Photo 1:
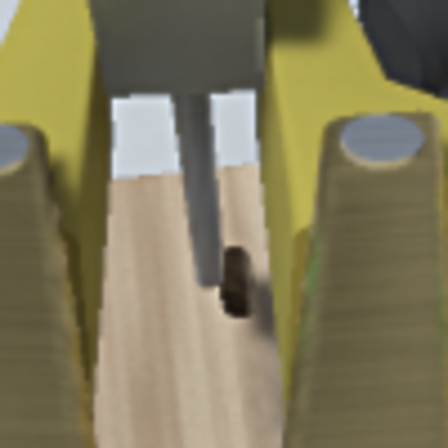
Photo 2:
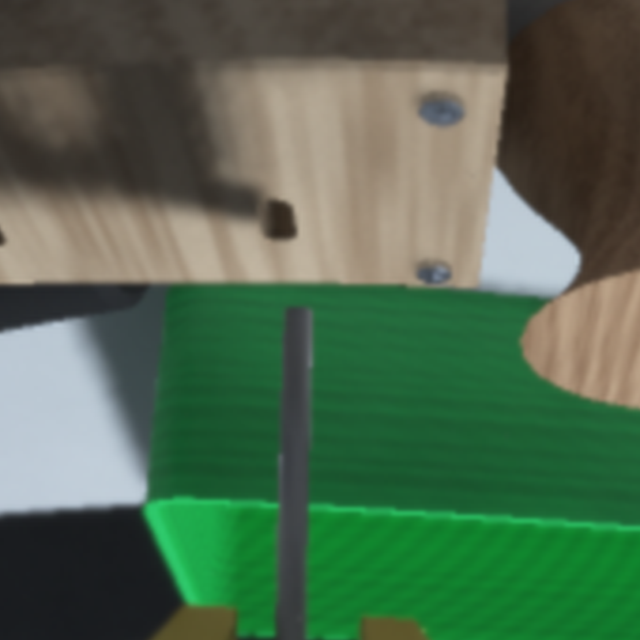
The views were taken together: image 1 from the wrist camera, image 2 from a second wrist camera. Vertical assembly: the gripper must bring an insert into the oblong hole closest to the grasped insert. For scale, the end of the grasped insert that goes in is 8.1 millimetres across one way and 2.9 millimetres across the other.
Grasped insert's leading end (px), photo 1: (209, 254)
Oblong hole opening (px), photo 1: (236, 282)
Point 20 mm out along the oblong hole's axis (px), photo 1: (240, 209)
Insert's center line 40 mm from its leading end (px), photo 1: (187, 57)
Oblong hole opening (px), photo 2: (277, 220)
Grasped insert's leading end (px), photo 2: (298, 323)
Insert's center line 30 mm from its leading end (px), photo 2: (291, 613)
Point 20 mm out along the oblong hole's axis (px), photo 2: (263, 392)
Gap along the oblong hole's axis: 13 mm
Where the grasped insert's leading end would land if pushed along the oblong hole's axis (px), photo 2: (306, 214)
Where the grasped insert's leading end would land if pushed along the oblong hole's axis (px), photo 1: (209, 297)
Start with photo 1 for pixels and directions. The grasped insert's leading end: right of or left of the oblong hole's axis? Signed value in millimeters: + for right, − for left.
-3
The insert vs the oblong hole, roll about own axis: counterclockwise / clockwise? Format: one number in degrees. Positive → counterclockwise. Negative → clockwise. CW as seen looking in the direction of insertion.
-6
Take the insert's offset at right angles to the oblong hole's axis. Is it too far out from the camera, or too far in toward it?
Too far in toward the camera, 2 mm.
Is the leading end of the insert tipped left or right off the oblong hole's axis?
Right
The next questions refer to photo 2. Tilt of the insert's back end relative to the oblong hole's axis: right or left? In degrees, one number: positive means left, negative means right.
-2
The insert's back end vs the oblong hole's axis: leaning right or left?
Right
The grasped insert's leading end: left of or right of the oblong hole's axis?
Right
